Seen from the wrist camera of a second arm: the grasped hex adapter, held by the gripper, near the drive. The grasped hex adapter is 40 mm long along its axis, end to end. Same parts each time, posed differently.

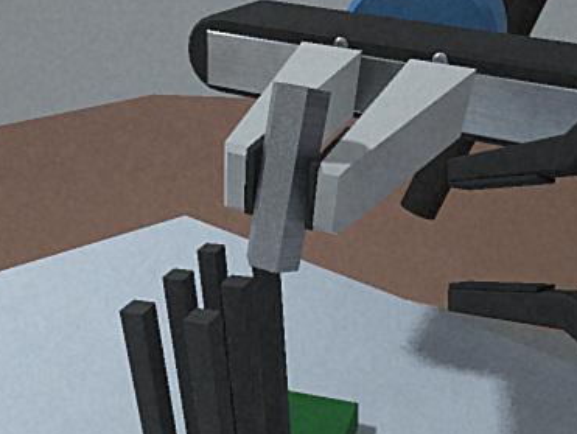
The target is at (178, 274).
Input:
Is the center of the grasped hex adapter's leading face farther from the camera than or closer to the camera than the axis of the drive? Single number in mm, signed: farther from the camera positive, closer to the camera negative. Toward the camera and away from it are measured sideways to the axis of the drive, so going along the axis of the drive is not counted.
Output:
-21.3
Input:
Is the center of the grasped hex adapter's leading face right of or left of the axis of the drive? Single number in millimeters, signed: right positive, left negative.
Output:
23.0
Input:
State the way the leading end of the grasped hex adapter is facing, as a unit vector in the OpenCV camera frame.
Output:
[-0.17, 0.94, 0.30]

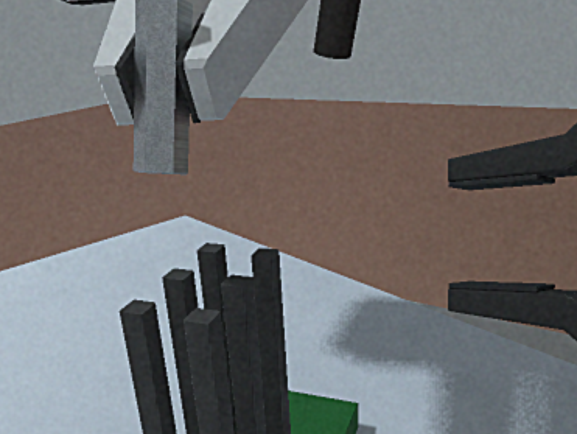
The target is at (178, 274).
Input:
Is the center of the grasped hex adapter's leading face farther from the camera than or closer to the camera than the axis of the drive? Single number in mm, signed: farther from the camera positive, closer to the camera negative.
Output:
-1.3
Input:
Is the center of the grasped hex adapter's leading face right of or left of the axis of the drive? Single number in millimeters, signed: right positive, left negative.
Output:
-0.7
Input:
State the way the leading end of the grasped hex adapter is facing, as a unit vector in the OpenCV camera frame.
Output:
[-0.06, 0.99, 0.16]

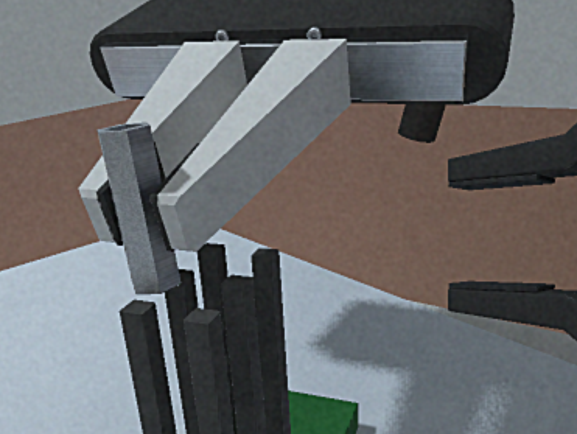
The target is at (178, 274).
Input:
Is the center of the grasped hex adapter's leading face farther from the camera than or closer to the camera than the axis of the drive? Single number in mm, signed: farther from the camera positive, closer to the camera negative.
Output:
-6.1
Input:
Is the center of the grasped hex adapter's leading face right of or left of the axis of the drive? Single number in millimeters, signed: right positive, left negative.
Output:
-5.7
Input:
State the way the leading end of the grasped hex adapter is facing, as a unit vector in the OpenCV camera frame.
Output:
[0.11, 0.92, 0.37]

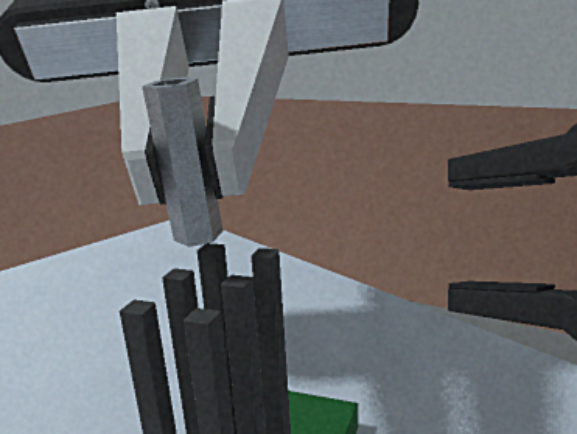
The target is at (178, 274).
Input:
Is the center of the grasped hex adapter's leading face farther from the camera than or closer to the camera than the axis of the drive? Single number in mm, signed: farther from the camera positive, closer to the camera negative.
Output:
1.9
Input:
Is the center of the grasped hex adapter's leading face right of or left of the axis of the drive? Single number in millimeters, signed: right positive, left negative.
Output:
6.6
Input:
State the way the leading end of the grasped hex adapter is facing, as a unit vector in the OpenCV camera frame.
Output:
[0.10, 0.89, 0.45]

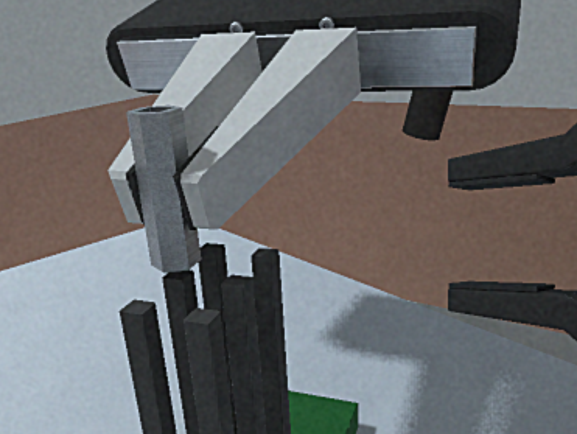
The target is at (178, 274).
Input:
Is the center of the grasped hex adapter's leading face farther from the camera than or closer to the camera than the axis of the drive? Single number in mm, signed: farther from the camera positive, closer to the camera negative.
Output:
0.0
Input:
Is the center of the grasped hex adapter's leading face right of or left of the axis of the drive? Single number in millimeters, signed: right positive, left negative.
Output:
0.0
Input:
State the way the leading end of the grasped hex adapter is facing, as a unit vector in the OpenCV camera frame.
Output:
[0.05, 0.91, 0.40]

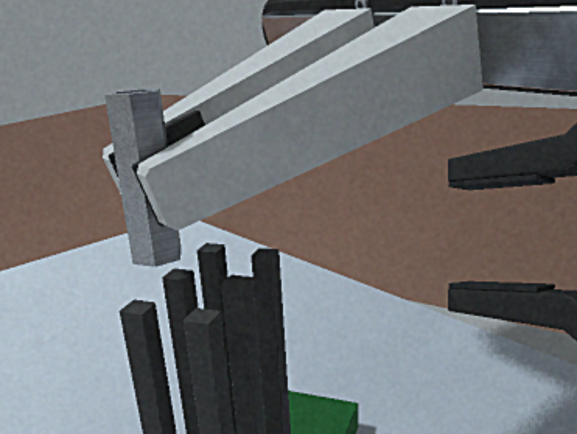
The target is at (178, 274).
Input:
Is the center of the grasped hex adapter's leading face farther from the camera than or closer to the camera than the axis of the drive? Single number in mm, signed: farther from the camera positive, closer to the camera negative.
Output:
-7.0
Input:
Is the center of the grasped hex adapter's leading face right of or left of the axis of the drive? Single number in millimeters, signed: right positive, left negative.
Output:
-4.4
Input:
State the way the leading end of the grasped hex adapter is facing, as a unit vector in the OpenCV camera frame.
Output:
[0.06, 0.93, 0.37]

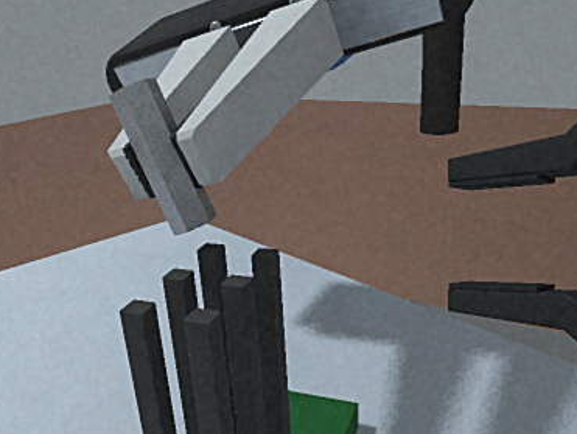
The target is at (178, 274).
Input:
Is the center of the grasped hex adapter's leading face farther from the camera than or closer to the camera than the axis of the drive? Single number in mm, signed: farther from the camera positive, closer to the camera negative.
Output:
9.6
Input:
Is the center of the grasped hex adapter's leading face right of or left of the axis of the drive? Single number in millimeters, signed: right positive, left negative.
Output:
6.4
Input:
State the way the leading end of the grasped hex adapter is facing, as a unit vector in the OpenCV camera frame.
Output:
[0.38, 0.89, 0.23]
